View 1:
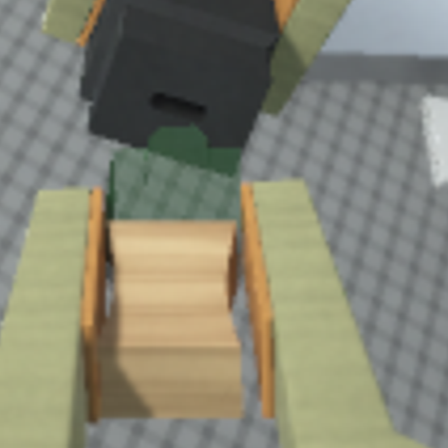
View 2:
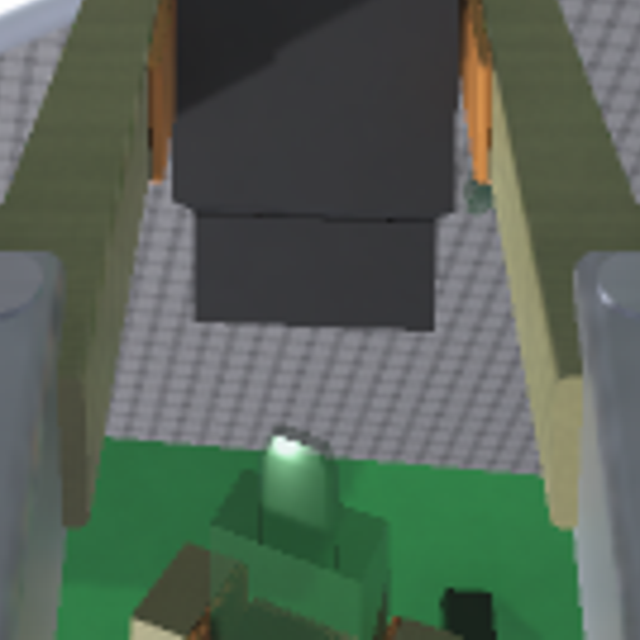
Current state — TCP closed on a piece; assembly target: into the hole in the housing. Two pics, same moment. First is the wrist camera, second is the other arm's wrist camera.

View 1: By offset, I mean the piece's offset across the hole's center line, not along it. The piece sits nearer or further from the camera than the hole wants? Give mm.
Nearer, 3.8 mm.
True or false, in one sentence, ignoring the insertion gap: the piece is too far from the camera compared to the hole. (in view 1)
False, it is not too far from the camera.
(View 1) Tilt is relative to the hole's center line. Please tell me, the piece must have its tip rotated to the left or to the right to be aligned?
To the left.
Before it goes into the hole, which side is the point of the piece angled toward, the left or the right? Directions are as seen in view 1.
It's angled toward the right.
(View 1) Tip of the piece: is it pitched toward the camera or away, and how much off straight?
Toward, 4°
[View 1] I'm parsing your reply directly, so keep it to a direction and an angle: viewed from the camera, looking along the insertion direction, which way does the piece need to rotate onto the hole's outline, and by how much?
clockwise 21°
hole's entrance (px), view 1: (178, 107)
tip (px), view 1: (178, 130)
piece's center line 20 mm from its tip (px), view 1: (174, 242)
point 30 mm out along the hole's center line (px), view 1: (179, 248)
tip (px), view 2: (299, 436)
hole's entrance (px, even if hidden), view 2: (317, 273)
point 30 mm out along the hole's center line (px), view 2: (315, 599)
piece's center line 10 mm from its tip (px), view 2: (299, 540)
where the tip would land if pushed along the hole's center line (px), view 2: (301, 297)
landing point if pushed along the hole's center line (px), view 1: (178, 80)
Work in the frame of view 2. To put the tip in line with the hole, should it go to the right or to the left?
right
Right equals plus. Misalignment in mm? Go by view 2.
-1.4 mm
